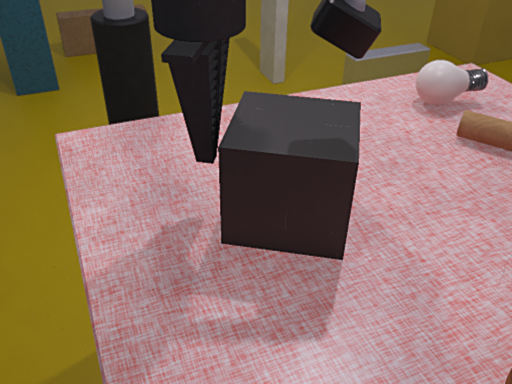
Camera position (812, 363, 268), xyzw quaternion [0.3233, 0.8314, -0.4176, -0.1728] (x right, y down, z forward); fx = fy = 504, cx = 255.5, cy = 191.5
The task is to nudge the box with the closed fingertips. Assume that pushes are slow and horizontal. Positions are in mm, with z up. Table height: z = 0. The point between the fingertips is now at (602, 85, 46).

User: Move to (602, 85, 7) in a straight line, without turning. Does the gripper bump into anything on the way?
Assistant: No
